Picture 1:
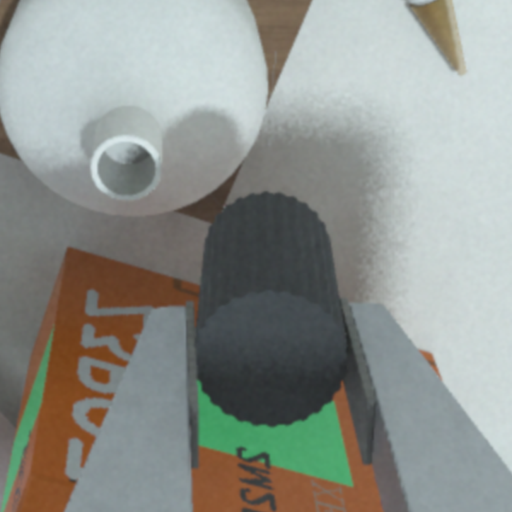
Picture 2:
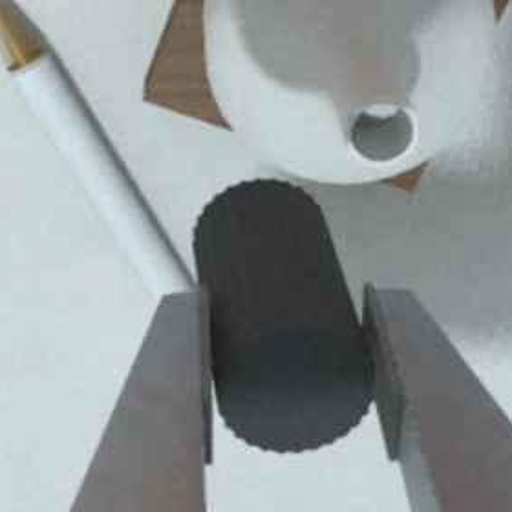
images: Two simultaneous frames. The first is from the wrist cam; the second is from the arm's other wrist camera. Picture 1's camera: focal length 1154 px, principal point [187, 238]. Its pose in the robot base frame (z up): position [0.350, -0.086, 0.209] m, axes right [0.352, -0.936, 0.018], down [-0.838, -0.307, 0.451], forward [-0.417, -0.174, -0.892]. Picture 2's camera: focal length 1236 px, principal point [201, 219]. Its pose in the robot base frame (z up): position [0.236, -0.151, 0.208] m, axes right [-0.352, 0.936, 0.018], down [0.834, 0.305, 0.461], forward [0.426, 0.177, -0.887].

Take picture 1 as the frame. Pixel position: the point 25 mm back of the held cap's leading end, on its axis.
[270, 349]
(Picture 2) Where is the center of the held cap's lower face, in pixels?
[259, 236]
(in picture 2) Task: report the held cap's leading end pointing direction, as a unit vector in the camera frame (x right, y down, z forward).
[-0.09, -0.52, 0.85]
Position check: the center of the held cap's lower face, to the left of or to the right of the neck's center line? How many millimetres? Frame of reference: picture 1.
right, 17.8 mm
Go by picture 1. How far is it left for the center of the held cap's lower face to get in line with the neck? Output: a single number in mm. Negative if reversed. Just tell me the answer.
17.8
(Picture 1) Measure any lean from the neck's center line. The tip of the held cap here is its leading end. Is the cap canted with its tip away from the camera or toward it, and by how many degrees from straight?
Tip away from the camera, 4.3°
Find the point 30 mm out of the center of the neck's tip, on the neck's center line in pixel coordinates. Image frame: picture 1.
[118, 269]
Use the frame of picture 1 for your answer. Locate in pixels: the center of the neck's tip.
[126, 168]
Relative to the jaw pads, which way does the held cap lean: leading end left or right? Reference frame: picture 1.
right
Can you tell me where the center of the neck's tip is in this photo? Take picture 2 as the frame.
[382, 133]
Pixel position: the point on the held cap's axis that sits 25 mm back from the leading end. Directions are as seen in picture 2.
[293, 376]
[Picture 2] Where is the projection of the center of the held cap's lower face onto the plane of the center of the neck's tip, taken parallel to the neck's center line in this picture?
[247, 139]
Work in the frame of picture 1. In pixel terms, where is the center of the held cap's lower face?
[267, 250]
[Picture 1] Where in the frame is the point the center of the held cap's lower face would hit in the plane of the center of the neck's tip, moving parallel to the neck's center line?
[252, 162]
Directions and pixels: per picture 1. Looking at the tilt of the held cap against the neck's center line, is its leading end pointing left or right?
right
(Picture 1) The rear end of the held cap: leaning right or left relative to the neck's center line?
left
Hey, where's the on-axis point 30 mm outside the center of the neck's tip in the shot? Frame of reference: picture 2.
[422, 241]
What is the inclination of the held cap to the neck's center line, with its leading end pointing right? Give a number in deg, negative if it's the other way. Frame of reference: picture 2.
-2.8
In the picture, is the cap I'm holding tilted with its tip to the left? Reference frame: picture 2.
Yes
